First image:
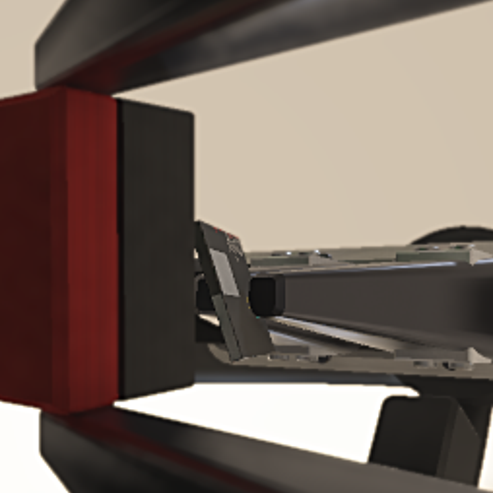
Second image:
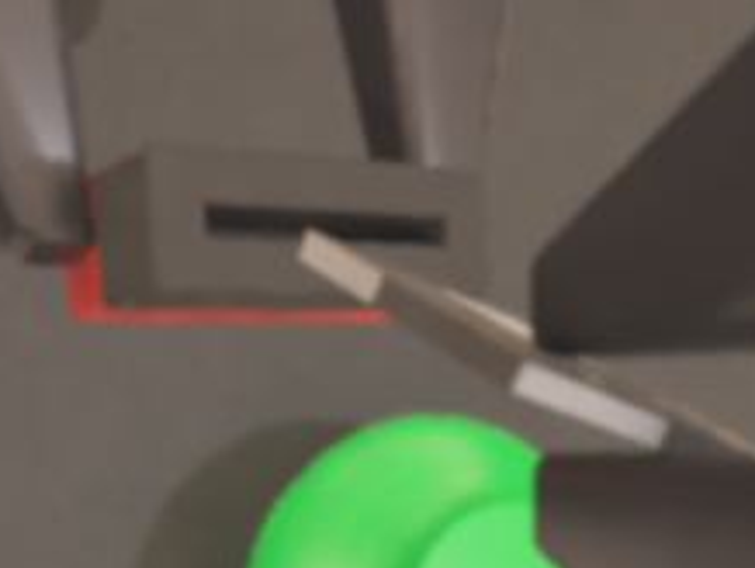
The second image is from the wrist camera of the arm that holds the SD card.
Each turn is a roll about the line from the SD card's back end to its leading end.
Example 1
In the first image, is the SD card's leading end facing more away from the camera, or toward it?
Toward

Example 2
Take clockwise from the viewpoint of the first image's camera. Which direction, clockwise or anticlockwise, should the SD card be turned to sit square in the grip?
Clockwise

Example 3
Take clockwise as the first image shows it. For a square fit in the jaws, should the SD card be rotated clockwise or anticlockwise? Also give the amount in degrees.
18.3° clockwise
